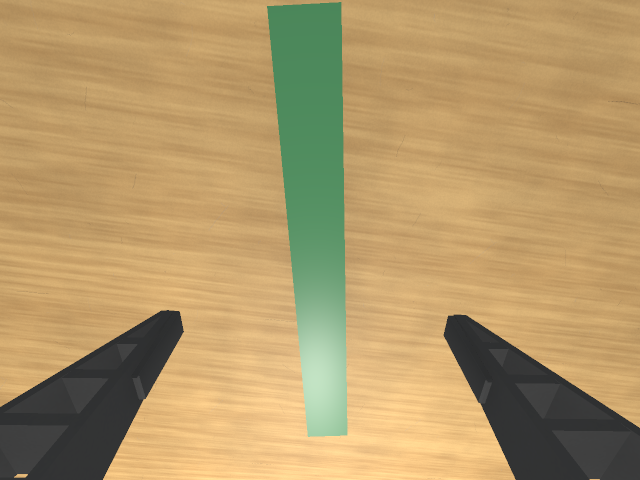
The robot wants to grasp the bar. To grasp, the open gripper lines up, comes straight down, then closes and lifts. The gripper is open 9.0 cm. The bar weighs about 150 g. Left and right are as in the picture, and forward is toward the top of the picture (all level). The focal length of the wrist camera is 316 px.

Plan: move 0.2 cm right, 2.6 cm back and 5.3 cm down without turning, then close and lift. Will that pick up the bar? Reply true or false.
false
